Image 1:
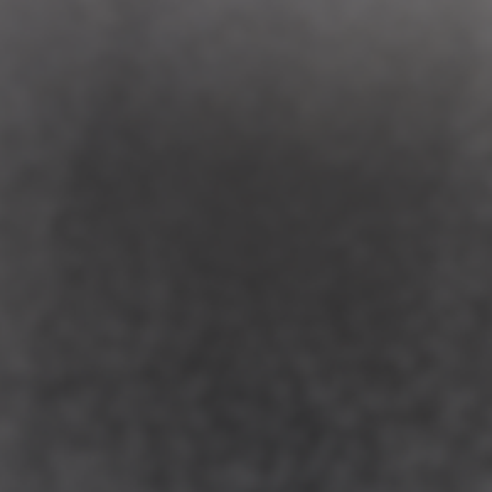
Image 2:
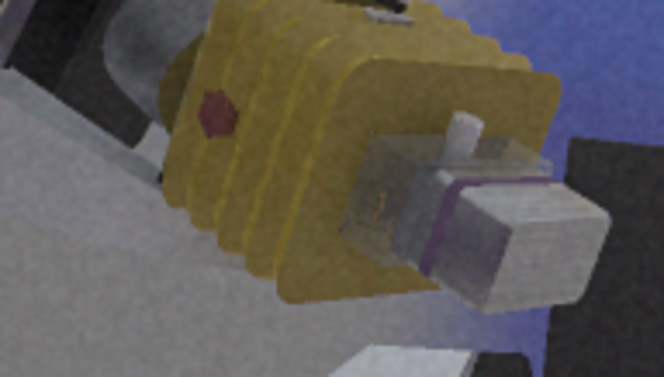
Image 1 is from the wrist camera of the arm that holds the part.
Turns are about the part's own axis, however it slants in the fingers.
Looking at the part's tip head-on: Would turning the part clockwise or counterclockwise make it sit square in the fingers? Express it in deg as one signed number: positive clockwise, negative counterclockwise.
13
